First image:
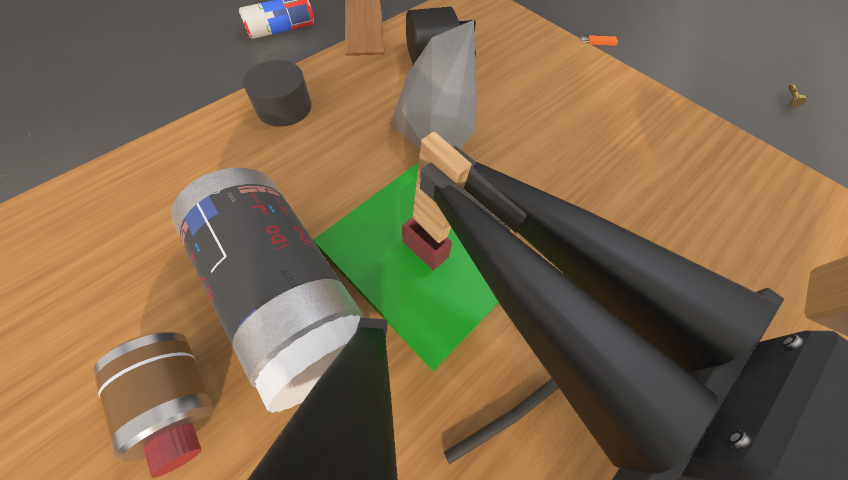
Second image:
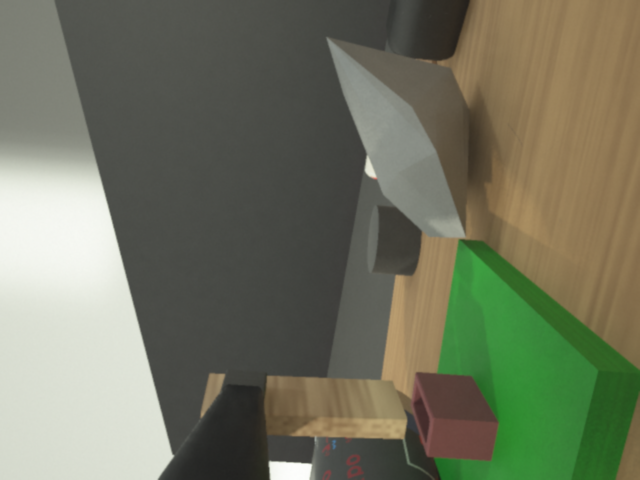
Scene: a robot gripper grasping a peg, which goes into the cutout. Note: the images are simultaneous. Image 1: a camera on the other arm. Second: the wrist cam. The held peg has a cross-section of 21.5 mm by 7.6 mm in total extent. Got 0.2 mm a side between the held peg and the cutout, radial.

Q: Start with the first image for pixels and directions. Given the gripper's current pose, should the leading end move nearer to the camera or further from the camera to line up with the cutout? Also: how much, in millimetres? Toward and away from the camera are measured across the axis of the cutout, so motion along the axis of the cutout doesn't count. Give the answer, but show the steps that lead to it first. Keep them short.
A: The first image: leading end at [430, 226], cutout at [426, 233]
The second image: leading end at [397, 408], cutout at [420, 411]
Let g be the gap along the axis, d the offset away from the first image's camera, and s the offset to the right in the first image
s ≈ 1.4 mm
In the first image it looks 4.1 mm out along the axis: 0.5 g + 0.87 d - 0.01 s = 4.1
In the second image it looks 7.3 mm out along the axis: 0.97 g + 0.03 d - 0.24 s = 7.3
Solving: g = 7.9 mm, d = 0.2 mm
=> 0.2 mm nearer
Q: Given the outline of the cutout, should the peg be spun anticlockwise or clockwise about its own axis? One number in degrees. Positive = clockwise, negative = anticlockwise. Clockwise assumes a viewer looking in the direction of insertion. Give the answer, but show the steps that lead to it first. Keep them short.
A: Across its leading end, its midline runs from [417, 213] to [443, 239]
Matched to the cutout, that would run from [416, 213] to [444, 239]
So it's rolled about 2° clockwise
=> -2
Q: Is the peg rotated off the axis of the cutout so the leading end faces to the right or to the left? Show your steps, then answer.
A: Leading end at [430, 226]
50 mm back along its center line: [442, 169]
If it were straight, that would be at [436, 165]
The difference has a component of 6.2 px to the right
At about 2.38 px/mm, that's 6.2 / 2.38 = 2.6 mm
Its back end leans asin(2.6 / 50) = 3° that way, so its leading end points to the left
=> Left
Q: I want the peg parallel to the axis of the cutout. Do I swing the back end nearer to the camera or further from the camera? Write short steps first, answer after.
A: Leading end at [430, 226]
50 mm back along its center line: [442, 169]
If it were straight, that would be at [436, 165]
The difference has a component of 3.9 px nearer to the camera
At about 1.85 px/mm, that's 3.9 / 1.85 = 2.1 mm
Its back end leans asin(2.1 / 50) = 2° that way, so its leading end points further from the camera
=> Further
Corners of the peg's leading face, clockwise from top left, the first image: [411, 216], [422, 209], [448, 235], [438, 243]
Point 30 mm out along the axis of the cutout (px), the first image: [429, 203]
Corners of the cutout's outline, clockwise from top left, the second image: [415, 382], [429, 420], [426, 443], [412, 403]
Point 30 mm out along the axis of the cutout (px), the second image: [328, 404]
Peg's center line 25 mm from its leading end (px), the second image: [320, 405]
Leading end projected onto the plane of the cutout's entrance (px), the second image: [421, 409]
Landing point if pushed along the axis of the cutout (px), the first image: [429, 233]
